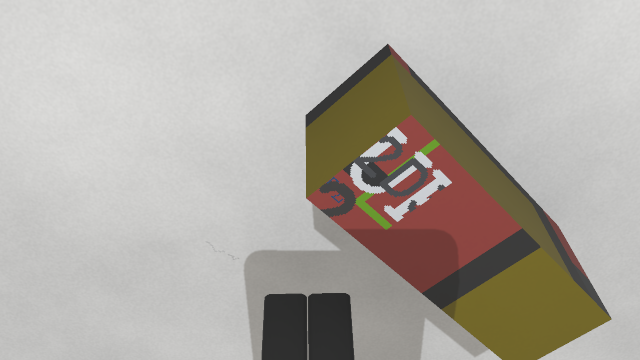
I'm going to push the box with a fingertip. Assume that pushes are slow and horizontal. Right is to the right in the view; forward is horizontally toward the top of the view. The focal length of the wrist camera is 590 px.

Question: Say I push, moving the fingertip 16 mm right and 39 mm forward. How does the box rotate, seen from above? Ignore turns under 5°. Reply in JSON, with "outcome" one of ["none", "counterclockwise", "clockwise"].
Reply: {"outcome": "clockwise"}

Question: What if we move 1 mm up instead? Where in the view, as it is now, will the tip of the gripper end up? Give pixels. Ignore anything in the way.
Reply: [307, 314]
